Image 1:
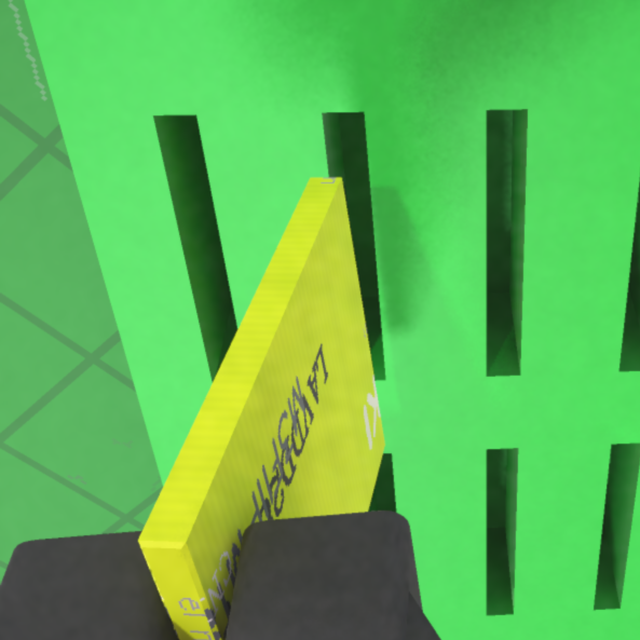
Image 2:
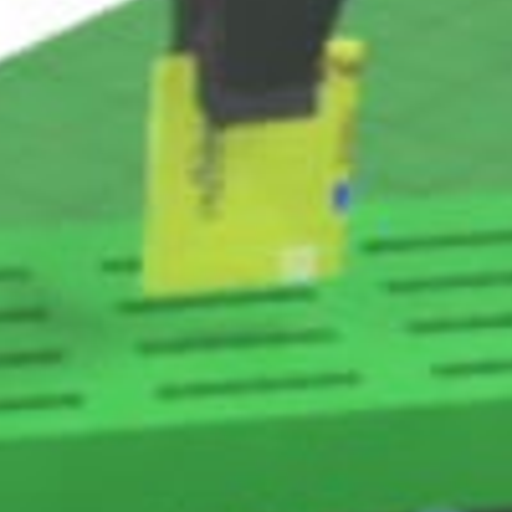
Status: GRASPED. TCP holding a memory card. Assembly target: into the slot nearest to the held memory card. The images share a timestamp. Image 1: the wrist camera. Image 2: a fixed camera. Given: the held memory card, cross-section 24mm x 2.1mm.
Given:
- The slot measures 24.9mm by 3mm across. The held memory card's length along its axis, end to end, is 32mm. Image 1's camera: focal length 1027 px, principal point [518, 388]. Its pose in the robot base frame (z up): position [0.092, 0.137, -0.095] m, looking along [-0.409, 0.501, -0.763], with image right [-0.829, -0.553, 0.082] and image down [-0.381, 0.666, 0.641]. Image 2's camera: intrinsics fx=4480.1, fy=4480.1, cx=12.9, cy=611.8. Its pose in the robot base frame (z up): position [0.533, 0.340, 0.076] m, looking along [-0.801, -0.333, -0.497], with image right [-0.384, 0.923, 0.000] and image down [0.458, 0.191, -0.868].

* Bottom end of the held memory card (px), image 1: [352, 322]
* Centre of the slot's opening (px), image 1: [357, 259]
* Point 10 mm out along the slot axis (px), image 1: [351, 335]
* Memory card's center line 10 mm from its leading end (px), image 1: [321, 412]
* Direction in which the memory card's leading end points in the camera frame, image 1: [0.08, -0.64, 0.76]
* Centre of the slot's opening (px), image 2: [237, 342]
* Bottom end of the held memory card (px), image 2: [240, 281]
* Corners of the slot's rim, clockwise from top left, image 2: [133, 344], [334, 329], [340, 340], [138, 355]
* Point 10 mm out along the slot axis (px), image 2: [239, 267]
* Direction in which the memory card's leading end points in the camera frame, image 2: [-0.03, 0.78, 0.62]
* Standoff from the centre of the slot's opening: 8.1 mm
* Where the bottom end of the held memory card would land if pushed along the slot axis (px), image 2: [238, 342]
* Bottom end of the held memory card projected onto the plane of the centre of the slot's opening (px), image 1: [356, 262]
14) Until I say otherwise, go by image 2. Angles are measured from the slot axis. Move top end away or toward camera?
away
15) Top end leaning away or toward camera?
toward
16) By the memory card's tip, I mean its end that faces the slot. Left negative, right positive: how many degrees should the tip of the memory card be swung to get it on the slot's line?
2°
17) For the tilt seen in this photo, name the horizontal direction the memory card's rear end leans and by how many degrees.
Right, 2°
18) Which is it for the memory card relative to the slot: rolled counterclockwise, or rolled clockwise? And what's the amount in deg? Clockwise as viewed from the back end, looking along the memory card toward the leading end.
3 degrees counterclockwise
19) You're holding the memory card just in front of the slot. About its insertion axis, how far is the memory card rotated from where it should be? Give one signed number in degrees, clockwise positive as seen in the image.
-3°
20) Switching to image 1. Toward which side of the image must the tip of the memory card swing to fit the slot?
Left
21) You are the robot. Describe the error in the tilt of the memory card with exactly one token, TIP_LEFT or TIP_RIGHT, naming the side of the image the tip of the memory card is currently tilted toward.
TIP_RIGHT
